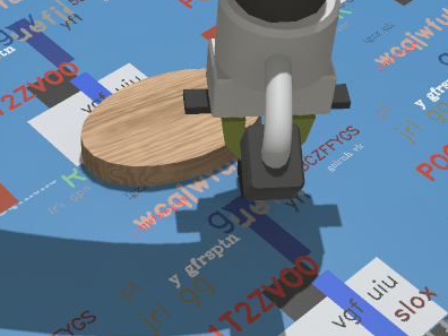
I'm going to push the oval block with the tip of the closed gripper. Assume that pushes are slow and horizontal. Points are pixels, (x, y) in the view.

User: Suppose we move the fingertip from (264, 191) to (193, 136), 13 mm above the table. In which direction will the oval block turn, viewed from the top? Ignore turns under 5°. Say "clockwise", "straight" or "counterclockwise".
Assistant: straight
